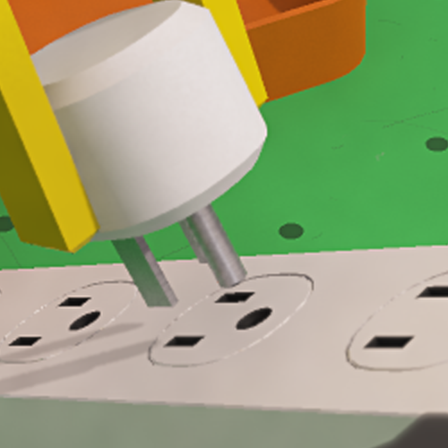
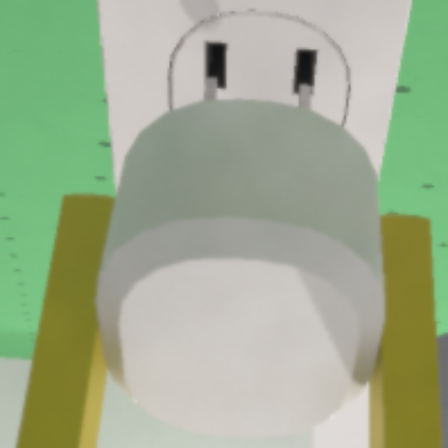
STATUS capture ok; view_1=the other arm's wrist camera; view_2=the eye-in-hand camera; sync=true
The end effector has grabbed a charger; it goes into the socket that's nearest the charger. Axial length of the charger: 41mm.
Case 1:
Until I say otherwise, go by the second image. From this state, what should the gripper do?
It's lined up and straight, so guide it straight in.
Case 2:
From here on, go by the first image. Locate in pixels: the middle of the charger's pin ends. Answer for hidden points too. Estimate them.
(210, 282)
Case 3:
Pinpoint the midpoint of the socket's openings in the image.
(229, 319)
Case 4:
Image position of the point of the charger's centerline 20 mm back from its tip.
(151, 172)
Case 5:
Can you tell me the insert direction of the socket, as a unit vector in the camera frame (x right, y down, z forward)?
[0.41, 0.81, 0.41]
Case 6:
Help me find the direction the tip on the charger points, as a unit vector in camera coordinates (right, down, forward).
[0.42, 0.81, 0.42]
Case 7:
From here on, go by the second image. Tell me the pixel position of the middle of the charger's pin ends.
(256, 128)
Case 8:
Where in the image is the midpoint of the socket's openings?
(258, 98)
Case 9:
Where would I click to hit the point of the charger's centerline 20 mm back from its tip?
(248, 226)
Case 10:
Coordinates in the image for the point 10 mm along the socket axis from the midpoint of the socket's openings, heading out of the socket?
(256, 142)
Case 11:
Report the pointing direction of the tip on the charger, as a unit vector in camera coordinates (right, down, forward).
[0.00, -0.75, 0.66]
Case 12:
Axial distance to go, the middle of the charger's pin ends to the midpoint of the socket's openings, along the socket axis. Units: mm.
6.9 mm
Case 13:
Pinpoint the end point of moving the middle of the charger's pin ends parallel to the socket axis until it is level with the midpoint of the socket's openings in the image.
(258, 99)
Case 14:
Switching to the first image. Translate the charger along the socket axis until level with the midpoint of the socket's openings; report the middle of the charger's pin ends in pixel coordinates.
(230, 319)
